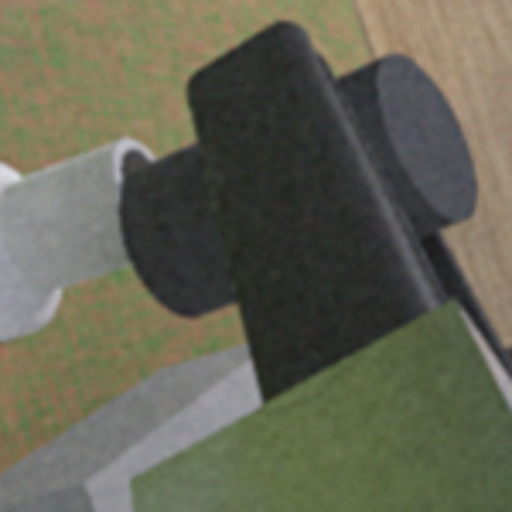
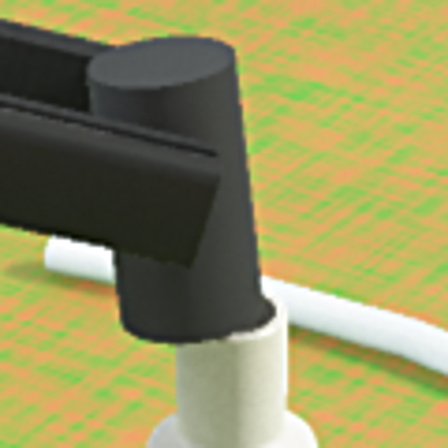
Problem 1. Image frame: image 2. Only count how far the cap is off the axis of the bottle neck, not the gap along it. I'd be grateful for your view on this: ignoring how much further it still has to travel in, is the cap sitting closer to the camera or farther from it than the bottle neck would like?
closer

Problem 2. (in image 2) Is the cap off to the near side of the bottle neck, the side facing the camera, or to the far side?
near

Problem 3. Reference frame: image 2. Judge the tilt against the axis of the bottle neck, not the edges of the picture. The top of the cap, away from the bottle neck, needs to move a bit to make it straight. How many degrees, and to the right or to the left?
5.9° to the right

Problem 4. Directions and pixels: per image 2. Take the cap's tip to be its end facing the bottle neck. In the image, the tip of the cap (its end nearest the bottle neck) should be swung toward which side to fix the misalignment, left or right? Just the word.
left

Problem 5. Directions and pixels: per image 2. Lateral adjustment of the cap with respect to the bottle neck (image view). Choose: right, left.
Right

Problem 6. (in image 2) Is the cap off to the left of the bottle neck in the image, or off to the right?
It's off to the left.

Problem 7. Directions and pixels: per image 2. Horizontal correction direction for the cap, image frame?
right

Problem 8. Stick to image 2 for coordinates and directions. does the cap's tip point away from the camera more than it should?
no

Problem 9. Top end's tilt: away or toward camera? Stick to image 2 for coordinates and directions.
away

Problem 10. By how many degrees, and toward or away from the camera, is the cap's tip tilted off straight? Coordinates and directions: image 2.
6.7 degrees, toward the camera.
